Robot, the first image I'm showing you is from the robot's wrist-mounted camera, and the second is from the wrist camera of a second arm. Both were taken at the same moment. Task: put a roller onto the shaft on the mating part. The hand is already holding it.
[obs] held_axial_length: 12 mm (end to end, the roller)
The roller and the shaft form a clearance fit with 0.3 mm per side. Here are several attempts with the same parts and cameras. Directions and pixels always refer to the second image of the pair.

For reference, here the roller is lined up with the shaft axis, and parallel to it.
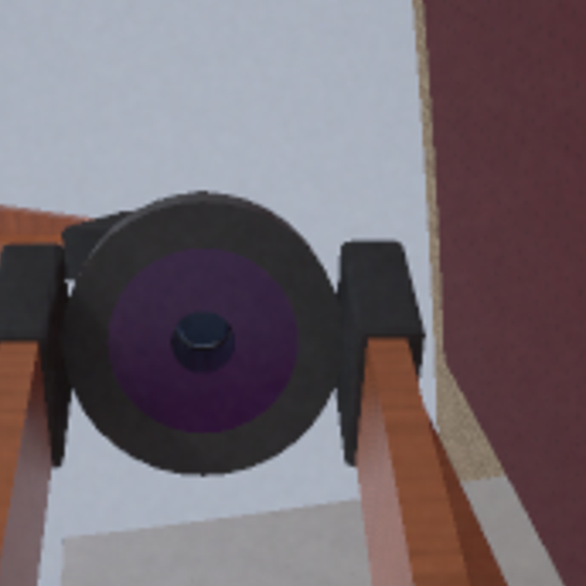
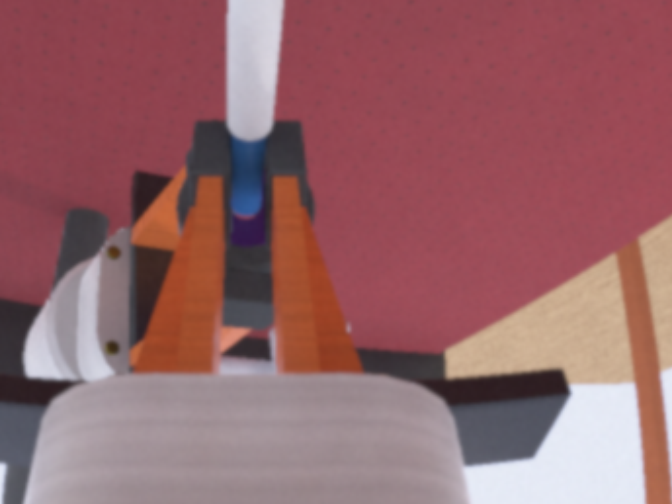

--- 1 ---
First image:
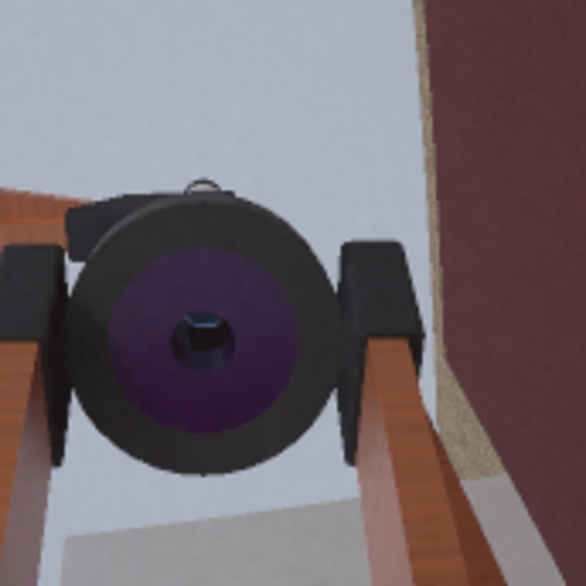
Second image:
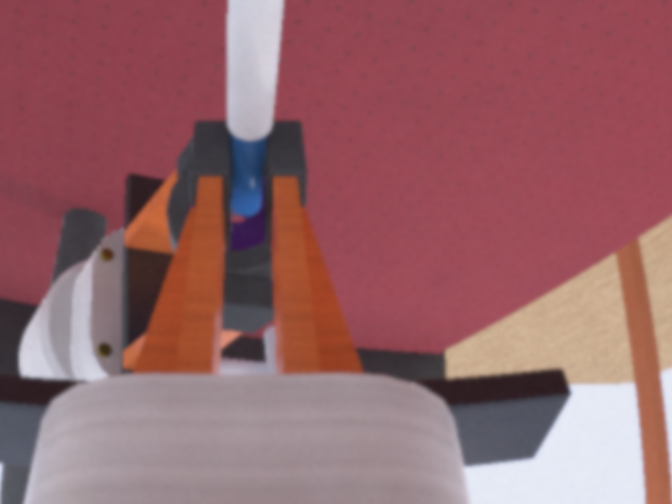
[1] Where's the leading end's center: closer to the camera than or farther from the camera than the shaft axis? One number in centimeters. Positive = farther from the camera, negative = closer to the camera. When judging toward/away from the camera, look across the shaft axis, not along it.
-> -0.05

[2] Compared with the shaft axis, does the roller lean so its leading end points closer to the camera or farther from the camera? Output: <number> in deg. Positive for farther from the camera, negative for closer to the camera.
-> 0

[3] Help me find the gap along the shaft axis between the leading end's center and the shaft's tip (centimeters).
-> 0.13 cm

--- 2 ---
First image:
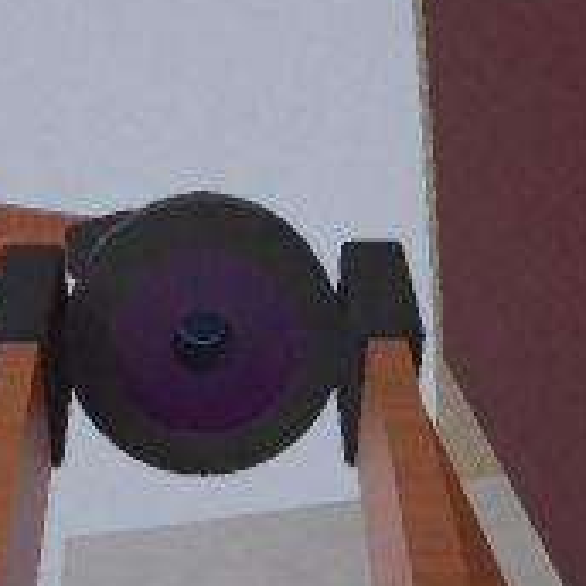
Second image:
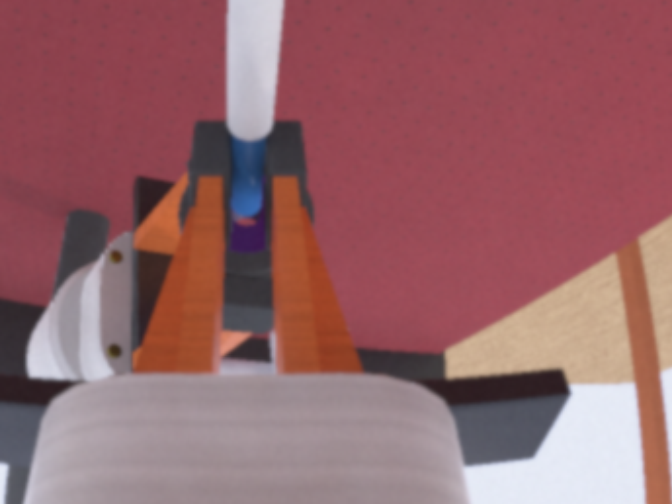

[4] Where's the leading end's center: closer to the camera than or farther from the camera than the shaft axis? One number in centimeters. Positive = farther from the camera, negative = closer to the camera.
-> 0.00

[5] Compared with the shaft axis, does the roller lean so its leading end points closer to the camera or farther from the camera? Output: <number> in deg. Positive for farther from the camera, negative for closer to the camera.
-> 0

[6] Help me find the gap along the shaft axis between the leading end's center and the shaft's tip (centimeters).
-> 0.39 cm

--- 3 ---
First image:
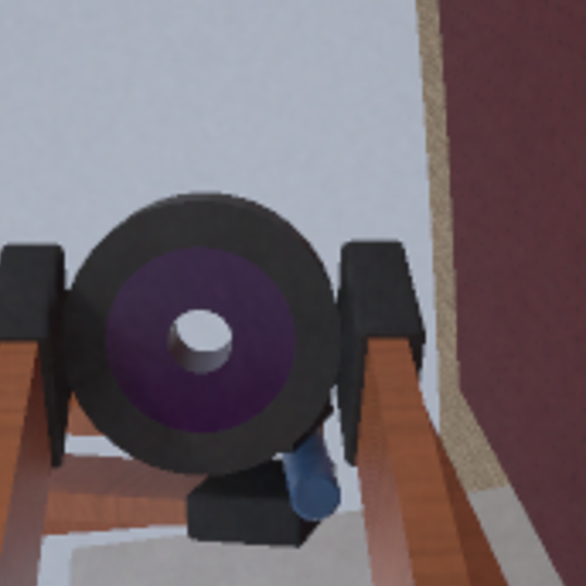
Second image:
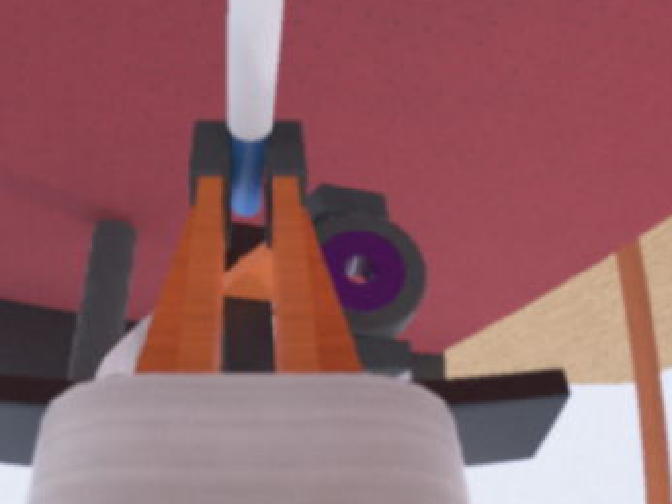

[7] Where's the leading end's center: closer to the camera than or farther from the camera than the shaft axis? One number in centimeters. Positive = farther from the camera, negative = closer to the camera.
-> -0.69

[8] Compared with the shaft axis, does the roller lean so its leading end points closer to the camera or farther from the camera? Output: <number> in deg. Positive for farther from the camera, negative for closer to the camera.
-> +3

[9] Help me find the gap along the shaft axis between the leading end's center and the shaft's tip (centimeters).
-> 0.85 cm

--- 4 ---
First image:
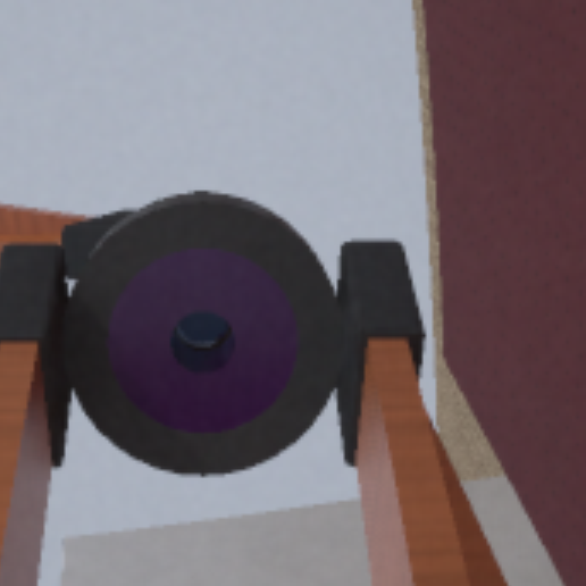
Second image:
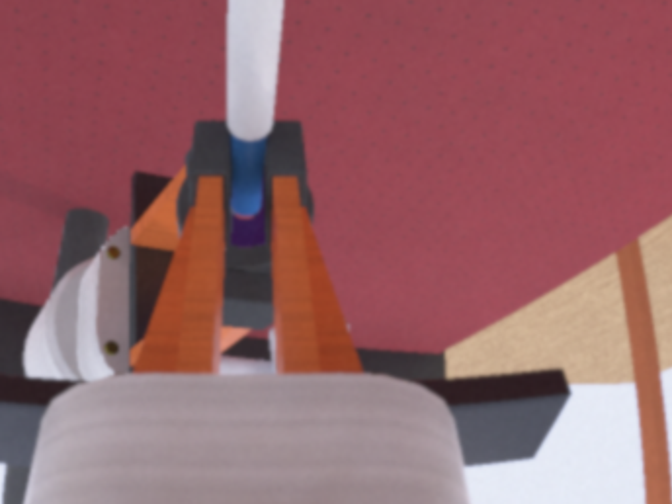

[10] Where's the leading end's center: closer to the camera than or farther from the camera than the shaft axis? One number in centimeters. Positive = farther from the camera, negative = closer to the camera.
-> +0.01

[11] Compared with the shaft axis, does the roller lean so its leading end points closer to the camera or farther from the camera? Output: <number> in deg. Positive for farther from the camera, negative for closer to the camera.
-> 0

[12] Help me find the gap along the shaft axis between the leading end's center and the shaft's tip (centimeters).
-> 0.05 cm
